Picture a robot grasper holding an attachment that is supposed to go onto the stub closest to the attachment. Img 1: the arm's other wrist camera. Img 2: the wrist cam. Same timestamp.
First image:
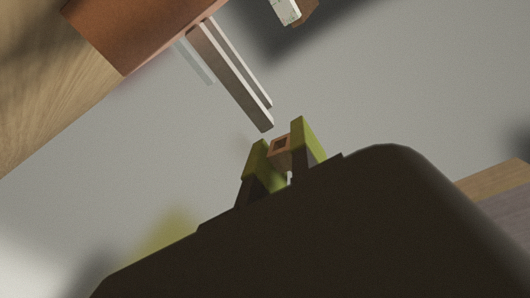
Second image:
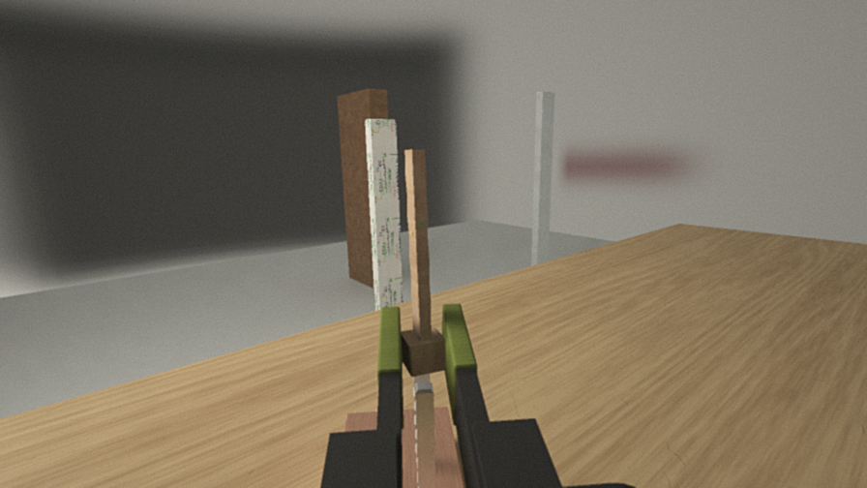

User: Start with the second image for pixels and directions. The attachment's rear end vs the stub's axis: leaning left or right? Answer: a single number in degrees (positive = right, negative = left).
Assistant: -1

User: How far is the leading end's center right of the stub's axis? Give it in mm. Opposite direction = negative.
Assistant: 0

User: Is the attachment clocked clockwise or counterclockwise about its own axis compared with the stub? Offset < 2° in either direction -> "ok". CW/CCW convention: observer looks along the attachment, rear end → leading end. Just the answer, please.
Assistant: counterclockwise

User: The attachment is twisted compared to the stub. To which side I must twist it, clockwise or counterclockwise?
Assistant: Clockwise

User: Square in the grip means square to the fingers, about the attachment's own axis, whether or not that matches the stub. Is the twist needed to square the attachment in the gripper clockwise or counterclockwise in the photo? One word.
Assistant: clockwise

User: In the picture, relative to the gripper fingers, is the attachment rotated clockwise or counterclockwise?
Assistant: It's rotated counterclockwise.

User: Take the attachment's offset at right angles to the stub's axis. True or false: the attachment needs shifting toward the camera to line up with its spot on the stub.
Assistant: False

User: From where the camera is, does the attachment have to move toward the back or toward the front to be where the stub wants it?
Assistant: back
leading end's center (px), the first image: (279, 144)
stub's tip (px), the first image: (268, 127)
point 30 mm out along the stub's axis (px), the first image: (300, 169)
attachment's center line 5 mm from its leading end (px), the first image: (285, 151)
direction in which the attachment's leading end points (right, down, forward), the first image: [-0.57, -0.68, -0.46]
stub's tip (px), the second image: (423, 385)
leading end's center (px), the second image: (423, 365)
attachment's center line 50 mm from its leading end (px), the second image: (418, 232)
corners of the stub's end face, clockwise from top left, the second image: (417, 382), (429, 382), (430, 388), (417, 389)
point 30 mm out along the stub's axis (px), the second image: (421, 311)
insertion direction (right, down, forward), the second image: [0.02, 0.98, 0.22]
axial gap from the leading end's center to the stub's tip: 9 mm
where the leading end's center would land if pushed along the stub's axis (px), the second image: (424, 388)
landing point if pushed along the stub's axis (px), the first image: (268, 129)
